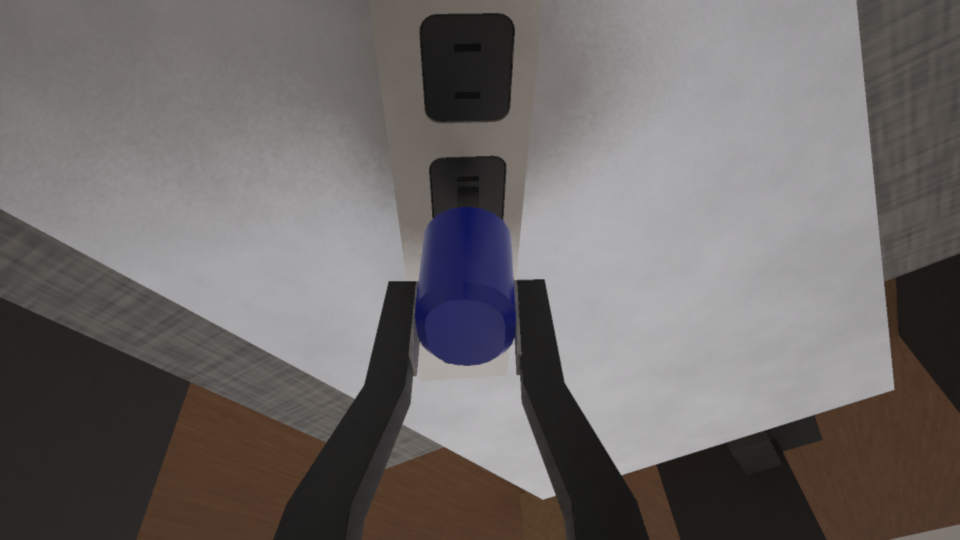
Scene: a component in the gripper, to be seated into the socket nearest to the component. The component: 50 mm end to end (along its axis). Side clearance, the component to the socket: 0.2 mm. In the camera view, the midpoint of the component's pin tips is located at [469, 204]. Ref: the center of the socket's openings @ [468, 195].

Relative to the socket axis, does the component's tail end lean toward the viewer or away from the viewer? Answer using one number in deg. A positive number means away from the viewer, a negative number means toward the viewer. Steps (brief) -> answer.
Tip at [469, 204]
50 mm back along its center line: [465, 333]
If it were straight, that would be at [483, 337]
The difference has a component of 4.6 px toward the viewer
At about 2.46 px/mm, that's 4.6 / 2.46 = 1.9 mm
Its tail end leans asin(1.9 / 50) = 2° that way, so its tip points away from the viewer
Final answer: -2

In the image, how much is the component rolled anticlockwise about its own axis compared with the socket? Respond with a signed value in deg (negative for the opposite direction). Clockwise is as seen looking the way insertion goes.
2

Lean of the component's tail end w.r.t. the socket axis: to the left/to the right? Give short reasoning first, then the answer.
Tip at [469, 204]
50 mm back along its center line: [465, 333]
If it were straight, that would be at [483, 337]
The difference has a component of 17.1 px to the left
At about 4.16 px/mm, that's 17.1 / 4.16 = 4.1 mm
Its tail end leans asin(4.1 / 50) = 5° that way, so its tip points to the right
Final answer: Left

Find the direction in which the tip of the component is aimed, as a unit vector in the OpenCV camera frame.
[0.00, -0.71, 0.71]

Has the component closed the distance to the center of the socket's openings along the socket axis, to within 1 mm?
No

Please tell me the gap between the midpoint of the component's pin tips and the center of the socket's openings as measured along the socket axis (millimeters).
4.4 mm

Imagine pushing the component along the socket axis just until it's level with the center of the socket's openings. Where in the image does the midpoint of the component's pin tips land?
[468, 195]
